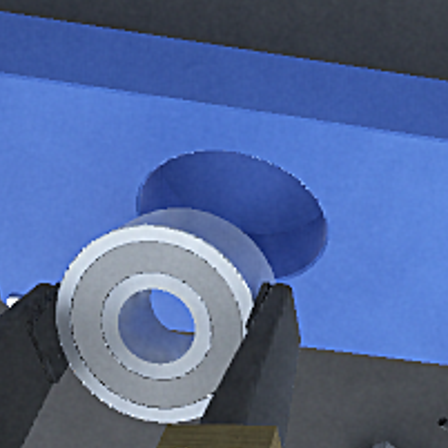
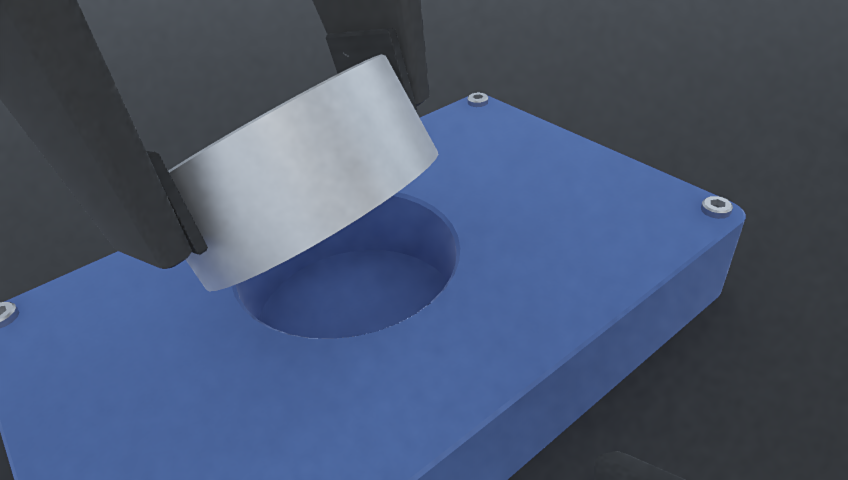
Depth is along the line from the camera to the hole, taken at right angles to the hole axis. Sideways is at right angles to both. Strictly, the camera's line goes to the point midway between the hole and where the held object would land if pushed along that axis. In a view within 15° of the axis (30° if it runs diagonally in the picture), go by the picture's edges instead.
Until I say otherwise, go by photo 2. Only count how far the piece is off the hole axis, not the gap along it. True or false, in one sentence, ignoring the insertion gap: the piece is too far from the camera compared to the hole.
False, it is not too far from the camera.
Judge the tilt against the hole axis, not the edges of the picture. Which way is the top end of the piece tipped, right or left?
It's tipped left.
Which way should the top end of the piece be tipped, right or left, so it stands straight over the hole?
It should be tipped right.
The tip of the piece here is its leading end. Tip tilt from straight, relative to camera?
27° toward the camera.
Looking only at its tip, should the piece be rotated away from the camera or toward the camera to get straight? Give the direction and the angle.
Away from the camera, 27°
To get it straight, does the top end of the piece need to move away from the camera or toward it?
Toward
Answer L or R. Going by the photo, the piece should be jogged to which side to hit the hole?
R
